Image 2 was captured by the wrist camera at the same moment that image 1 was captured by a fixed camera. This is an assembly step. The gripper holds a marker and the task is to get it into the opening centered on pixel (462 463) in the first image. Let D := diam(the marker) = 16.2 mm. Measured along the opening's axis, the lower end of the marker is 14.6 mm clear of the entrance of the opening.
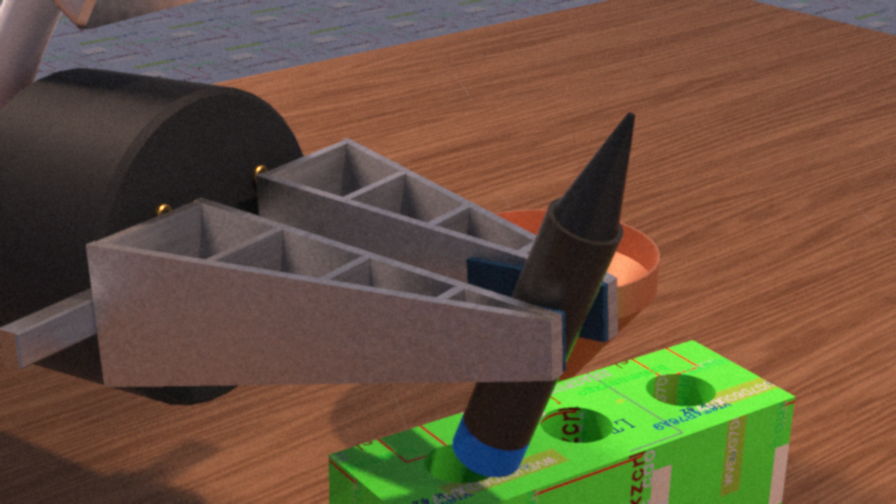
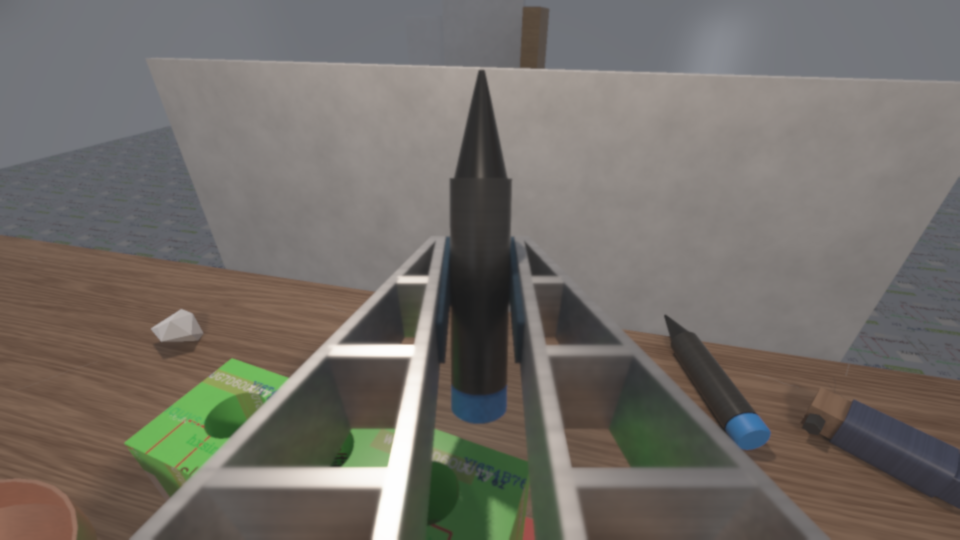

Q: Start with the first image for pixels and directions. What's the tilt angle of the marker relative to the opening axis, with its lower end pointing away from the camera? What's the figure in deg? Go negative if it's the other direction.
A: +11
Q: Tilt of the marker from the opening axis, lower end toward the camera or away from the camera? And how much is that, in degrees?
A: Away, 11°
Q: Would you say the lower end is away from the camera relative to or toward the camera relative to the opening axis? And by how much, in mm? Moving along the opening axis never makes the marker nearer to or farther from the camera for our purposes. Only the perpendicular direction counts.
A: Toward, 21 mm
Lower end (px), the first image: (485, 454)
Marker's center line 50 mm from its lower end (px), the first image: (559, 281)
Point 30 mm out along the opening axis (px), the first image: (465, 351)
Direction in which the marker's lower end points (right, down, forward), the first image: [-0.29, 0.79, 0.54]
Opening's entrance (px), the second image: (426, 490)
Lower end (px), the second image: (478, 410)
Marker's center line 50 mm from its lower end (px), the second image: (480, 239)
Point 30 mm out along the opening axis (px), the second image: (417, 419)
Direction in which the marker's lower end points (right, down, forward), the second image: [-0.01, 0.98, 0.21]
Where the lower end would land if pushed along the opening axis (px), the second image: (478, 441)
